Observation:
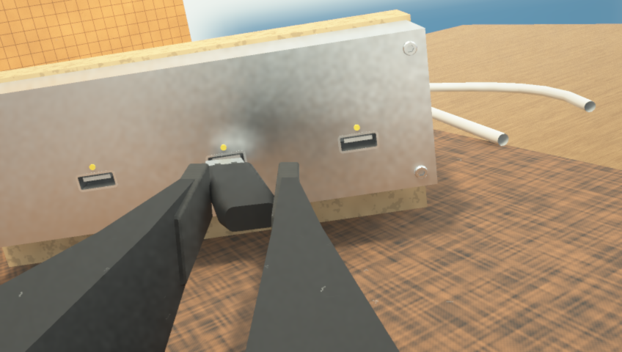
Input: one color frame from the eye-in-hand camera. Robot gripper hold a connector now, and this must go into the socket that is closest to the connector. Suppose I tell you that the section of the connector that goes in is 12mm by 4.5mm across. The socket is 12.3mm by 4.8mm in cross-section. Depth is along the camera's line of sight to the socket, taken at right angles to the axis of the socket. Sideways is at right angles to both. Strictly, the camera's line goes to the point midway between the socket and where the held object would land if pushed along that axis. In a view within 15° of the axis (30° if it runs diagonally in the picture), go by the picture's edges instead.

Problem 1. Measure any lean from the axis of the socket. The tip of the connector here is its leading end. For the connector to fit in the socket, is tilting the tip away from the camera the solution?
No

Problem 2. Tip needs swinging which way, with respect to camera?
Toward the camera.

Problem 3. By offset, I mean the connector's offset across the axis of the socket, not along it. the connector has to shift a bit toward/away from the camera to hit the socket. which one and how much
away, 0.6 mm

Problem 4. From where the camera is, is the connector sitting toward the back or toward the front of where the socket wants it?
front

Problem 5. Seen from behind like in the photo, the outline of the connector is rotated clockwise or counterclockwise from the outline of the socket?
clockwise

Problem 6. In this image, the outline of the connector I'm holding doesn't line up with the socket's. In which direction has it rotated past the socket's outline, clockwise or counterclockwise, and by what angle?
Clockwise, 8°.

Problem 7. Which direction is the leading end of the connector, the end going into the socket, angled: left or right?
left

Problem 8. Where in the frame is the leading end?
[223, 165]

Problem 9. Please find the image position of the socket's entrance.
[226, 161]

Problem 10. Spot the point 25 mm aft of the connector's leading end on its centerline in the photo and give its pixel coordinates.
[235, 187]

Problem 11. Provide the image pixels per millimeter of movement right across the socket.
2.9

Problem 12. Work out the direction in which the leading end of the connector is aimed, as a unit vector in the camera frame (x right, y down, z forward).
[-0.28, -0.28, 0.92]

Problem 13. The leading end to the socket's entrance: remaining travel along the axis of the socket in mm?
6.3 mm

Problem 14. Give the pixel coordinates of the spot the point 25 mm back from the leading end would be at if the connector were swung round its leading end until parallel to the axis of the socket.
[212, 192]

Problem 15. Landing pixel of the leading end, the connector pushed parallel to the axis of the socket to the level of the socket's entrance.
[226, 159]
